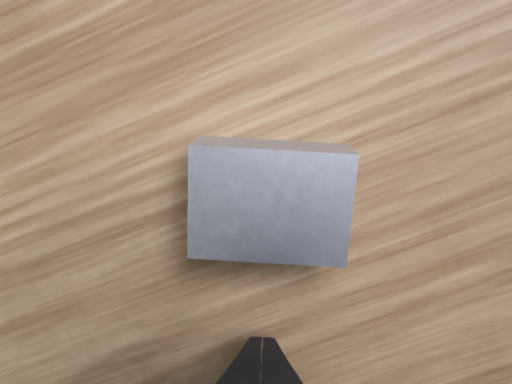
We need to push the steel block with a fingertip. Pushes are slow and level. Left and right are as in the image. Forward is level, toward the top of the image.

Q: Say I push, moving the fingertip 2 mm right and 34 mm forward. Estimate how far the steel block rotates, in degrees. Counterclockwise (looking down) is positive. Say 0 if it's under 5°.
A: 0
